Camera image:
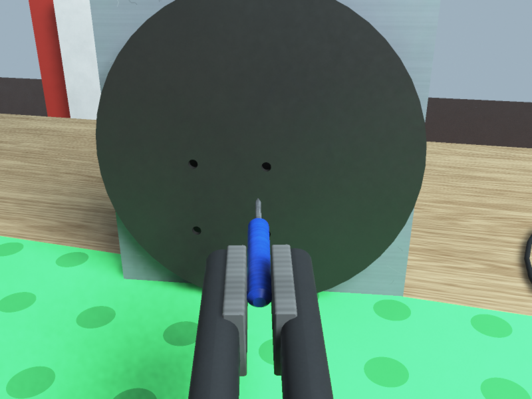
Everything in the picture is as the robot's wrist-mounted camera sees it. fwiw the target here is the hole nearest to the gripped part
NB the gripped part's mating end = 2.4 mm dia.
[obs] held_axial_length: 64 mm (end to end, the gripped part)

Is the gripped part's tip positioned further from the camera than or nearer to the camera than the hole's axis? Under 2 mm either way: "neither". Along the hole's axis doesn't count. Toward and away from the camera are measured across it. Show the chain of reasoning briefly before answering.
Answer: Leading end at [258, 198], hole at [266, 166]
Gap along the axis ≈ 40.4 mm
Pushed straight in, it lands at [268, 167]
Its miss has a component of 0.3 px further from the camera
Scale that way ≈ 1.89 px/mm
Offset = 0.3 / 1.89 = 0.2 mm
Final answer: neither
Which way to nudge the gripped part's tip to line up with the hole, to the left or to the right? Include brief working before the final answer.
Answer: Leading end at [258, 198], hole at [266, 166]
Gap along the axis ≈ 40.4 mm
Pushed straight in, it lands at [268, 167]
Its miss has a component of 2.0 px to the right
Scale that way ≈ 2.01 px/mm
Offset = 2.0 / 2.01 = 1.0 mm
Final answer: Left
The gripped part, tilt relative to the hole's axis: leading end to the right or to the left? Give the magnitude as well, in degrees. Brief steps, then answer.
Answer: Leading end at [258, 198]
50 mm back along its center line: [259, 273]
If it were straight, that would be at [239, 254]
The difference has a component of 24.8 px to the right
At about 2.97 px/mm, that's 24.8 / 2.97 = 8.4 mm
Its back end leans asin(8.4 / 50) = 10° that way, so its leading end points to the left
Final answer: 10° left
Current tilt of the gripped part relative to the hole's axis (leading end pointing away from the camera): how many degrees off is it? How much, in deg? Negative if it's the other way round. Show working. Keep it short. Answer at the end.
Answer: Leading end at [258, 198]
50 mm back along its center line: [259, 273]
If it were straight, that would be at [239, 254]
The difference has a component of 13.1 px further from the camera
At about 2.57 px/mm, that's 13.1 / 2.57 = 5.1 mm
Its back end leans asin(5.1 / 50) = 6° that way, so its leading end points nearer to the camera
Final answer: -6
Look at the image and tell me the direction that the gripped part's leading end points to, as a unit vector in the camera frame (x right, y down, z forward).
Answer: [-0.02, -0.52, 0.86]
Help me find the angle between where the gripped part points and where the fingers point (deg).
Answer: 0
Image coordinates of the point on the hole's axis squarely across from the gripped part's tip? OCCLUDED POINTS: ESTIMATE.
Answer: [255, 197]
